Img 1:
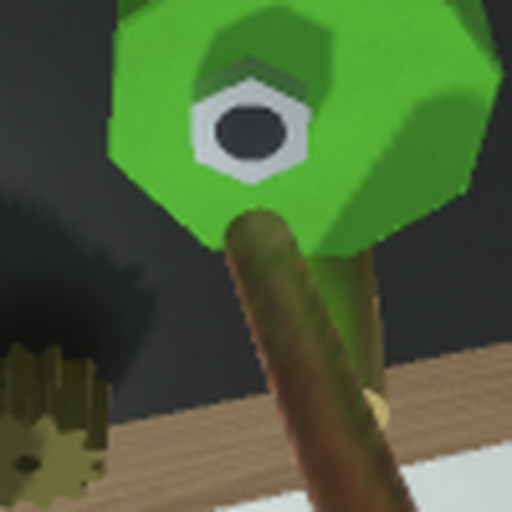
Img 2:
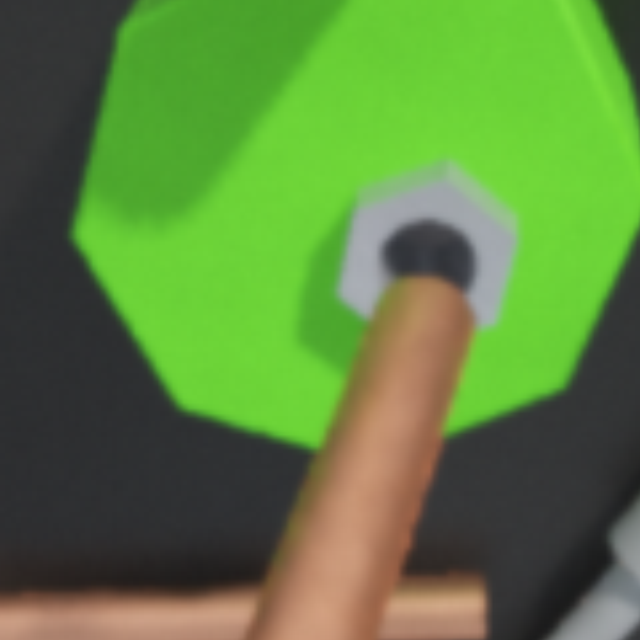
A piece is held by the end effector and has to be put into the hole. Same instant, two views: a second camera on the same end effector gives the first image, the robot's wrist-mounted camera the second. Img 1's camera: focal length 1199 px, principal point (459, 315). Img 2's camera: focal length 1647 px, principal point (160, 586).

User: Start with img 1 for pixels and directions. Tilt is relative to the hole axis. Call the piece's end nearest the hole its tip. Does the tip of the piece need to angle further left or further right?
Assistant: Further right
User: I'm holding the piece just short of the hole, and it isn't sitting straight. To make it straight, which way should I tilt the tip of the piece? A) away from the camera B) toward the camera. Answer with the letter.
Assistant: B
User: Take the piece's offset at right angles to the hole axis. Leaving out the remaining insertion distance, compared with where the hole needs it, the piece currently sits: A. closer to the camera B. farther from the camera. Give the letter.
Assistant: B
